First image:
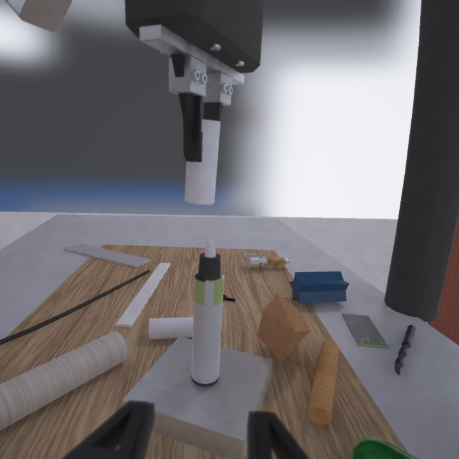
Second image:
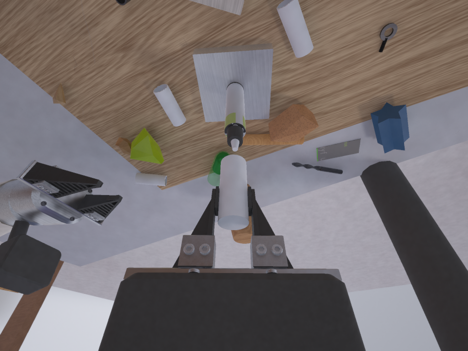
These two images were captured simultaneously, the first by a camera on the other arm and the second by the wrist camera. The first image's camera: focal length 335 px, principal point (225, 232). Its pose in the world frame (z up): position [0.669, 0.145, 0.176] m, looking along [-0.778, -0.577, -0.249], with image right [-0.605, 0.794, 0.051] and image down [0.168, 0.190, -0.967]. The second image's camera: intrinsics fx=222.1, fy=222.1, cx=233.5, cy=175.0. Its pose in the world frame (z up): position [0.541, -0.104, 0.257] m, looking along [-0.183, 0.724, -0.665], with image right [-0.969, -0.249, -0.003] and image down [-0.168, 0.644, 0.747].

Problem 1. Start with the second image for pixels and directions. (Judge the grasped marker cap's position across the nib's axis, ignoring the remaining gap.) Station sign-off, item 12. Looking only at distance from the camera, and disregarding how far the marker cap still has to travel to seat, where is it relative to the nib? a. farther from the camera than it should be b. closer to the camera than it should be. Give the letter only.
b

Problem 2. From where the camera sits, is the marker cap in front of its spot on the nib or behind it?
in front

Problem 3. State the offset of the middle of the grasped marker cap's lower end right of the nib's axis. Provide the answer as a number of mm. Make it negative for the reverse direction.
-1.2

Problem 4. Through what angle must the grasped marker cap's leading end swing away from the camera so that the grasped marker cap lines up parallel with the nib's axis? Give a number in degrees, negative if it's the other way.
2

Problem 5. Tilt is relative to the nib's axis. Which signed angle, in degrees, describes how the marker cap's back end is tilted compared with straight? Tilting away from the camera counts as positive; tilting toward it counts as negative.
+2°
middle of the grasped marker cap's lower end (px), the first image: (199, 201)
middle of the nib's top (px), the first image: (210, 241)
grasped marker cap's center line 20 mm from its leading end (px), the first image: (201, 169)
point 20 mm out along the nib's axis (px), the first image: (212, 210)
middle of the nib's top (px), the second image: (235, 149)
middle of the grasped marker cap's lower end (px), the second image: (233, 163)
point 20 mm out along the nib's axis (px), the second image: (235, 166)
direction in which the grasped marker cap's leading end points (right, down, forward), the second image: [0.00, -0.77, 0.64]
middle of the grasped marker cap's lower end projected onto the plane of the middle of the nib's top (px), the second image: (233, 141)
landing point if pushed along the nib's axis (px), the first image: (198, 240)
